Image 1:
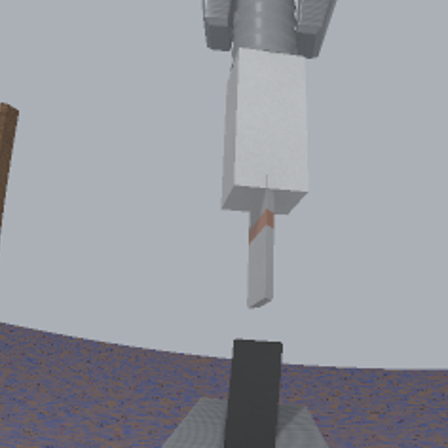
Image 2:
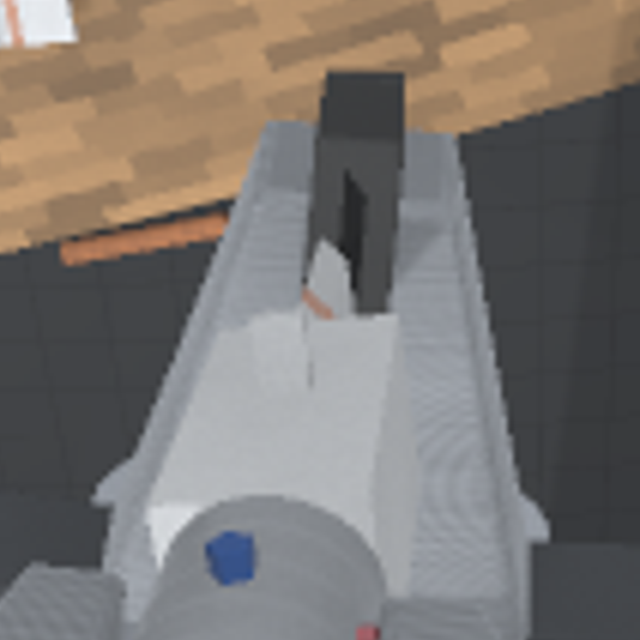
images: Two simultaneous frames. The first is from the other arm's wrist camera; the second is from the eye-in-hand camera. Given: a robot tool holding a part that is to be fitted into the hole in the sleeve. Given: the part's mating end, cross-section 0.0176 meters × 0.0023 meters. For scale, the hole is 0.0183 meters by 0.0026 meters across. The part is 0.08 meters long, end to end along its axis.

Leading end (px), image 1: (260, 303)
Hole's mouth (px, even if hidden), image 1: (258, 345)
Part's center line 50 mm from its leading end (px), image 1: (264, 97)
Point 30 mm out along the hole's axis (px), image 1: (268, 214)
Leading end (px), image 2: (343, 312)
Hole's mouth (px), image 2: (350, 250)
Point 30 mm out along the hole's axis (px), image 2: (341, 361)
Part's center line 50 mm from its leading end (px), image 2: (285, 547)
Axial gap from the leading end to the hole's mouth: 9 mm
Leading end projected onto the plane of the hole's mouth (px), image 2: (346, 282)
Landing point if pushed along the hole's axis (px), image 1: (257, 343)
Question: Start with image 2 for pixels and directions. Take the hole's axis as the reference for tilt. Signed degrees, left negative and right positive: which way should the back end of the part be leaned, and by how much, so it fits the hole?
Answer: +3.2°
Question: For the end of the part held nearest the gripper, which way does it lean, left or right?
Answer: left
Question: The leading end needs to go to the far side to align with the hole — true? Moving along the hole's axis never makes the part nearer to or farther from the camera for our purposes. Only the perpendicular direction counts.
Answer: No
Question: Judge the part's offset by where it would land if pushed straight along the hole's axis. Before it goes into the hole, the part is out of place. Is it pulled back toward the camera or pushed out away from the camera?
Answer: Pushed out
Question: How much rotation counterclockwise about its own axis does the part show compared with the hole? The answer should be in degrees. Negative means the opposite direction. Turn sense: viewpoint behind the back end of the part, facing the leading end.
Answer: 12.5
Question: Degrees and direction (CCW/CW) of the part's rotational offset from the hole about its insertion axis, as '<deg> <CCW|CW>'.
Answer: 12.5 CCW
